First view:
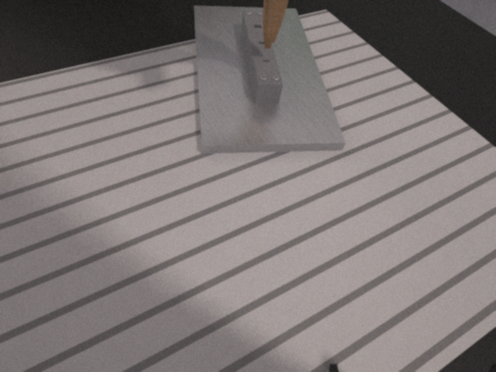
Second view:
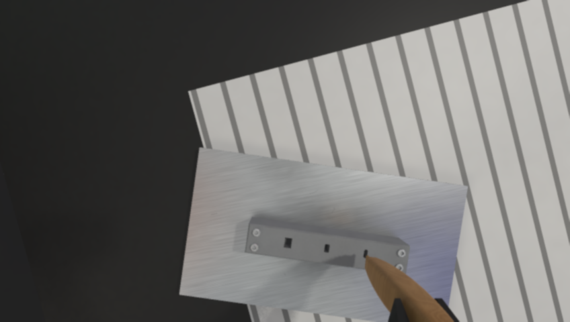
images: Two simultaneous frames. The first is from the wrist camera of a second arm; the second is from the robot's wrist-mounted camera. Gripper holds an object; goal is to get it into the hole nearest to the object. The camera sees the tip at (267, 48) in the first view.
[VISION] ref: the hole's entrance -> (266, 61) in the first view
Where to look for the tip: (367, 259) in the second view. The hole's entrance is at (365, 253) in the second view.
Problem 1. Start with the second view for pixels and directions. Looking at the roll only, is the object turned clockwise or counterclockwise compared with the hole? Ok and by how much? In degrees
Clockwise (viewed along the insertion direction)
Unclear from this view: somewhere between 19.0° clockwise and 11.0° counterclockwise. A closer look or another angle would help.

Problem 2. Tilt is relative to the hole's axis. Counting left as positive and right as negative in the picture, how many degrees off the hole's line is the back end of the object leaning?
-3.6°

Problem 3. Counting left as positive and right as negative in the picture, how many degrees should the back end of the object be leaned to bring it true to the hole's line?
3.6°

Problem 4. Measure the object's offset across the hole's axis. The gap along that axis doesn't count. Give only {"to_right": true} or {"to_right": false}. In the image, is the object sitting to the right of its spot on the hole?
{"to_right": false}

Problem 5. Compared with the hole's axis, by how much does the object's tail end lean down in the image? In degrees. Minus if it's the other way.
0.4
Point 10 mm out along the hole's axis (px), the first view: (267, 49)
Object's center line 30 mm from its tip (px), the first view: (274, 9)
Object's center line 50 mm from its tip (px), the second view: (411, 306)
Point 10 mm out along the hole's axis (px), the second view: (370, 260)
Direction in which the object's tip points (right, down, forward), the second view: [-0.07, -0.03, 1.00]
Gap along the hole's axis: 10 mm
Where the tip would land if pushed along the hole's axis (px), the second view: (362, 253)
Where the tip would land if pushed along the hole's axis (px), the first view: (265, 59)

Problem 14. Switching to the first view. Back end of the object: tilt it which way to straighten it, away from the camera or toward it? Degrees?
Away from the camera, 3.5°

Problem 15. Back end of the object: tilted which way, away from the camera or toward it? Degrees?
Toward the camera, 3.5°
